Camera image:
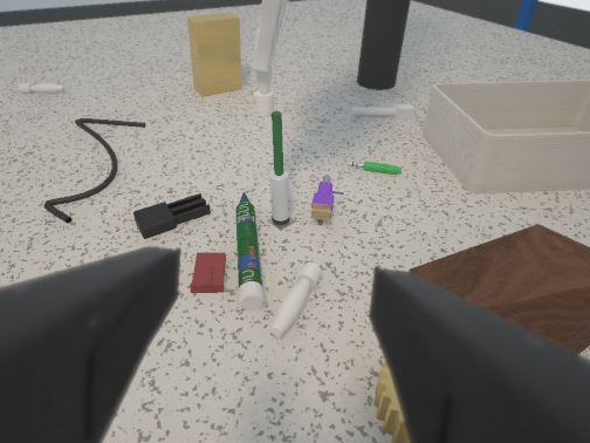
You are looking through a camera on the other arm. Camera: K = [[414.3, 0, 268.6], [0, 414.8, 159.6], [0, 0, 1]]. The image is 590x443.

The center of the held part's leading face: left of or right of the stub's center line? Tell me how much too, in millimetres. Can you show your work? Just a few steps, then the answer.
Leading end at (264, 110), stub at (276, 112)
Gap along the axis ≈ 0.9 mm
Pushed straight on, it lands at (264, 112)
Its miss has a component of 11.7 px left
Scale that way ≈ 1.6 px/mm
Offset = 11.7 / 1.6 = 7.3 mm
Answer: left, 7.3 mm
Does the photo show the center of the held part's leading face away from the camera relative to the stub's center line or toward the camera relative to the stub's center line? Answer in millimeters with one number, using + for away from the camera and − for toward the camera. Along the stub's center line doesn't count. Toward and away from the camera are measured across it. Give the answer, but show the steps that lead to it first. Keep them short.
Leading end at (264, 110), stub at (276, 112)
Gap along the axis ≈ 0.9 mm
Pushed straight on, it lands at (264, 112)
Its miss has a component of 0.9 px away from the camera
Scale that way ≈ 0.6 px/mm
Offset = 0.9 / 0.6 = 1.5 mm
Answer: 1.5
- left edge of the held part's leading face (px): (255, 111)
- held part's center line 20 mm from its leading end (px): (263, 79)
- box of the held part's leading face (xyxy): [255, 107, 274, 113]
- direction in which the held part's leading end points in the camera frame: [0.02, 0.89, 0.45]
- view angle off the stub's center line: 68°
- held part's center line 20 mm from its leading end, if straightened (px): (263, 79)
